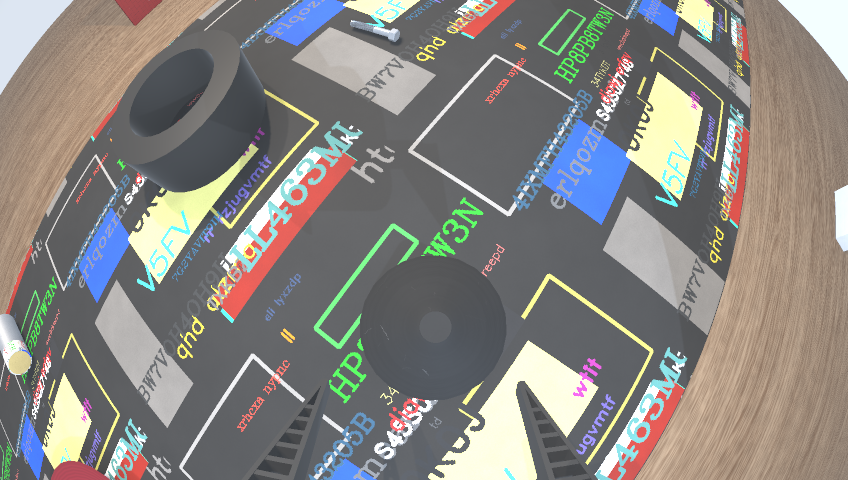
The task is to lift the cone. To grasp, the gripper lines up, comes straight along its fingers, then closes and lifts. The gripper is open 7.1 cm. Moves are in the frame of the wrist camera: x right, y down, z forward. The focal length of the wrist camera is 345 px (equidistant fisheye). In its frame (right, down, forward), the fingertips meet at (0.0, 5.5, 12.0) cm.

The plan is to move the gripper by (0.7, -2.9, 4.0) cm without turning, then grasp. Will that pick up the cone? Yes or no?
No

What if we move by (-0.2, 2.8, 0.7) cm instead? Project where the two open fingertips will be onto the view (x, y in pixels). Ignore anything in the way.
(334, 434) and (501, 437)

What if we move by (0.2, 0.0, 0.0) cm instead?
(336, 384) and (522, 386)

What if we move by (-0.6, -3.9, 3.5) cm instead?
(333, 273) and (488, 275)
